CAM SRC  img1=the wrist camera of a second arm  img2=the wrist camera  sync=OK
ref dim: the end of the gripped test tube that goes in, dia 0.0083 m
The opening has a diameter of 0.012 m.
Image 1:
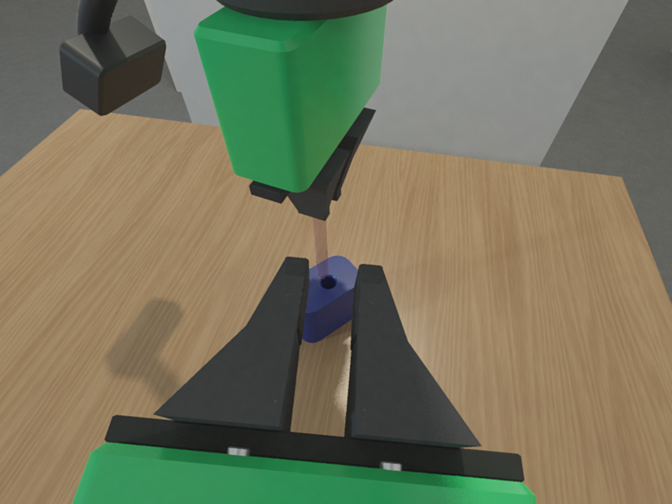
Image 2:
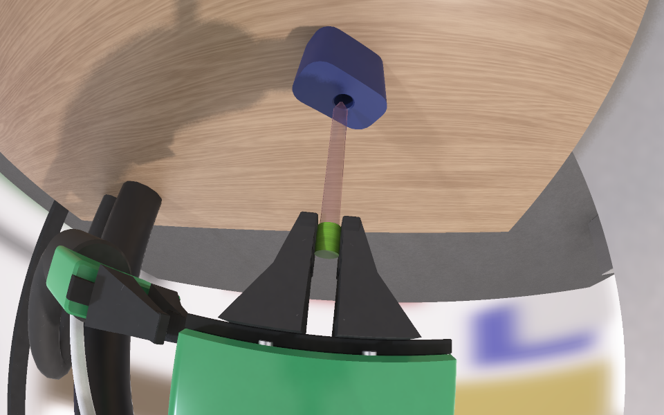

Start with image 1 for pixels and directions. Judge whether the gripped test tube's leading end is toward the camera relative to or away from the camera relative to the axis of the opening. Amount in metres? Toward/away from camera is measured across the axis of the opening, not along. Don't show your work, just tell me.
away, 0.0004 m
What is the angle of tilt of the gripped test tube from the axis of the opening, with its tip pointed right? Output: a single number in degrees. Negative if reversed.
0
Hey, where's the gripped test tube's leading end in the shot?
[323, 277]
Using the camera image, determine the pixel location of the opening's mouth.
[328, 281]
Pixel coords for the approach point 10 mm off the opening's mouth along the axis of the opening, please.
[328, 274]
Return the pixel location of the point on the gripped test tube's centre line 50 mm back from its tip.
[320, 235]
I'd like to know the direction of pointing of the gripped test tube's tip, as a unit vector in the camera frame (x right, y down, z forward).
[0.01, 0.62, 0.79]
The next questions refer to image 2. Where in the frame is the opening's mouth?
[343, 102]
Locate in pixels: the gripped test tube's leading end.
[341, 102]
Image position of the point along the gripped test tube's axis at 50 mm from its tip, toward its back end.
[335, 167]
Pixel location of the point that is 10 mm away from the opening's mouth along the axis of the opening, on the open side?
[342, 112]
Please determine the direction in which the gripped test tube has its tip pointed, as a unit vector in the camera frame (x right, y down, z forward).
[0.08, -0.86, 0.50]
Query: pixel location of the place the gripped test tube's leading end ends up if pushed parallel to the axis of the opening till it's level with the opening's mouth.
[341, 97]
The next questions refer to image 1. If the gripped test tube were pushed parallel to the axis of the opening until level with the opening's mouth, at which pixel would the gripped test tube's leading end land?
[323, 281]
